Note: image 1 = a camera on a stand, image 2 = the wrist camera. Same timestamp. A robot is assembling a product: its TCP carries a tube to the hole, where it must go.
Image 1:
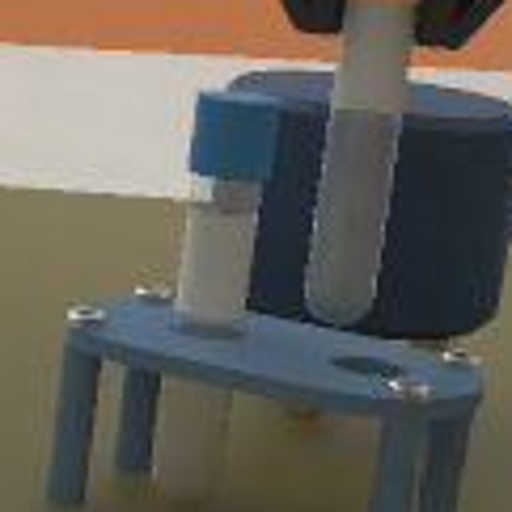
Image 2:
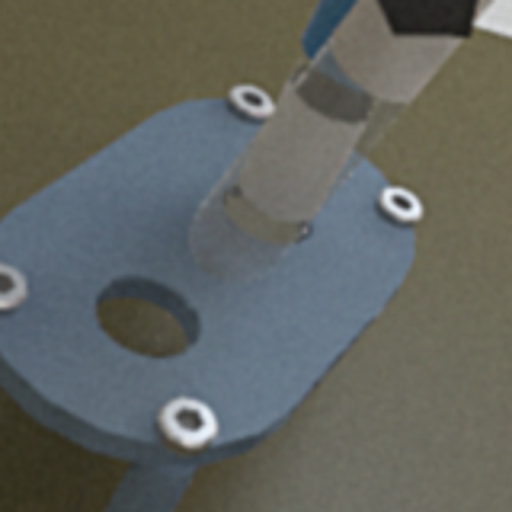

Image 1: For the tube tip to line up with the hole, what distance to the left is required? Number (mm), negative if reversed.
-5.1
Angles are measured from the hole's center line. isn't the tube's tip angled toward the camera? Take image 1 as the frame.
yes
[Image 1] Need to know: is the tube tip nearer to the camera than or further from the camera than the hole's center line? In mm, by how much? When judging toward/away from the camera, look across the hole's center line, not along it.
Further, 3.5 mm
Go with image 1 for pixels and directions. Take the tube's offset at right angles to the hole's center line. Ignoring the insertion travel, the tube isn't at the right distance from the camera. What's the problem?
It's too far from the camera.
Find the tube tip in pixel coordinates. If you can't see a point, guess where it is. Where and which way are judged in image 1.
[334, 324]
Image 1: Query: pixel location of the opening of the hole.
[370, 366]
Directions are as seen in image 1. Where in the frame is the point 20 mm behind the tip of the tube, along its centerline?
[358, 161]
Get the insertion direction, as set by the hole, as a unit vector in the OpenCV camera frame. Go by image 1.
[-0.09, 0.93, 0.35]
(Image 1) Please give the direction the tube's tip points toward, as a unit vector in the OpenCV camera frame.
[-0.12, 0.97, 0.20]
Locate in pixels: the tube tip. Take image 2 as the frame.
[215, 265]
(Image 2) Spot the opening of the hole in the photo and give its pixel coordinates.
[147, 316]
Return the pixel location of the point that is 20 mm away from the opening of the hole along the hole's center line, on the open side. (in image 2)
[235, 146]
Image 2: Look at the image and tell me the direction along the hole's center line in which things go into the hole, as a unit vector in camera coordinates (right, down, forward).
[-0.47, 0.78, 0.42]
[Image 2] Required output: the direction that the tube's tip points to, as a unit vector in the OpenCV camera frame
[-0.60, 0.71, 0.38]
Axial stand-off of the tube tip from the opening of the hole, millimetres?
3.8 mm
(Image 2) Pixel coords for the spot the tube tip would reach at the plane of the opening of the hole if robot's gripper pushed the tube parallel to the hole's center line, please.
[199, 294]
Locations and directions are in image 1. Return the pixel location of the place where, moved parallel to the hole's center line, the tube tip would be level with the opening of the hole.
[329, 354]
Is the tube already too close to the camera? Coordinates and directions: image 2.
No
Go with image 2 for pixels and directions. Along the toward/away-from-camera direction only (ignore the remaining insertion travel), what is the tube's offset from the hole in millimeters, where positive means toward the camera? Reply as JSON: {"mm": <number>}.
{"mm": -5.3}
